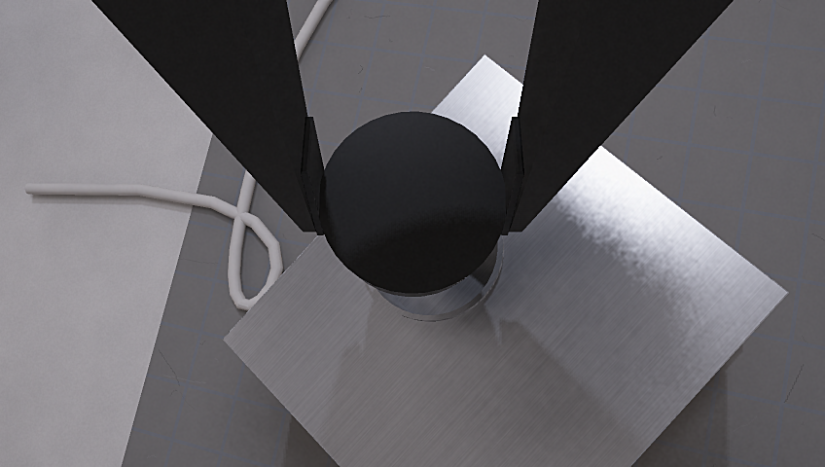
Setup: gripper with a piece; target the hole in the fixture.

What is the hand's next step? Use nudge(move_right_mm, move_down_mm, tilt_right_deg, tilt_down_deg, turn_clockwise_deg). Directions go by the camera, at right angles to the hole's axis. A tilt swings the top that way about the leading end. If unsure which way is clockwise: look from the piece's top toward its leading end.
nudge(0.1, 0.2, -11, 2, 0)
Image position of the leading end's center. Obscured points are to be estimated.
[412, 229]
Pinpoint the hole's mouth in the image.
[429, 247]
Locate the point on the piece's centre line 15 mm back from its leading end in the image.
[412, 212]
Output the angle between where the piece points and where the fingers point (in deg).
14
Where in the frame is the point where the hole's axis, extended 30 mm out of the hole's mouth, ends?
[404, 221]
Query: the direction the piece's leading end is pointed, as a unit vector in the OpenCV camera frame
[0.00, 0.22, 0.98]
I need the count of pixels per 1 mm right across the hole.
4.0
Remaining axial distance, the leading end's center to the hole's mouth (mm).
Can't tell exactly from nearly end-on: roughly 11 to 29 mm. A look from the side would settle it.
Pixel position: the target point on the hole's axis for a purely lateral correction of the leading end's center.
[413, 230]
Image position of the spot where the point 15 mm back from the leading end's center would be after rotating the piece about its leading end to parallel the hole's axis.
[397, 214]
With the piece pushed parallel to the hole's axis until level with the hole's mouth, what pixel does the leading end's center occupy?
[428, 246]
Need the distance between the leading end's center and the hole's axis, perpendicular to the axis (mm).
0
